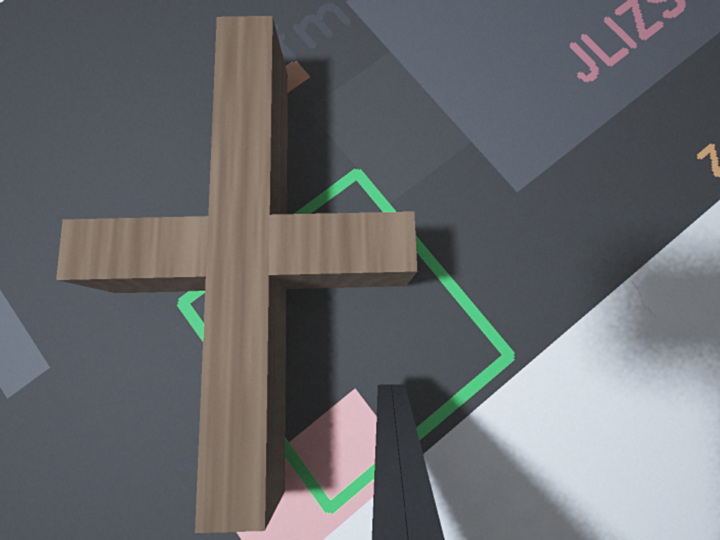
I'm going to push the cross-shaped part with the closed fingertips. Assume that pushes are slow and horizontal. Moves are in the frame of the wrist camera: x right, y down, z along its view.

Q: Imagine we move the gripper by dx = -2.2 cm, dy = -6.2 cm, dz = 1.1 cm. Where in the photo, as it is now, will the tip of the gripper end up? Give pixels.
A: (324, 205)

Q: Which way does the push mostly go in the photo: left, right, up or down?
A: up

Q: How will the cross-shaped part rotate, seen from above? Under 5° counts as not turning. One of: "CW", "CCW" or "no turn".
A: CCW
